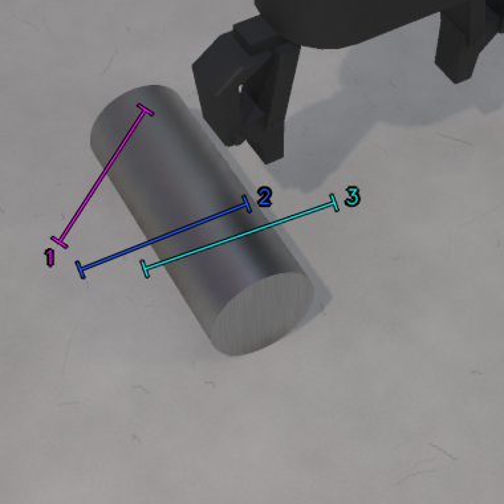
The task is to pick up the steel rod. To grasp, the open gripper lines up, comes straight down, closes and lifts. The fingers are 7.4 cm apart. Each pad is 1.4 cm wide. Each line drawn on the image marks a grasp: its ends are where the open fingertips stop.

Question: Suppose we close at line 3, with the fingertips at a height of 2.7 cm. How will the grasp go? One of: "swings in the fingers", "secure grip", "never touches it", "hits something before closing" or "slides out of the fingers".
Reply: slides out of the fingers
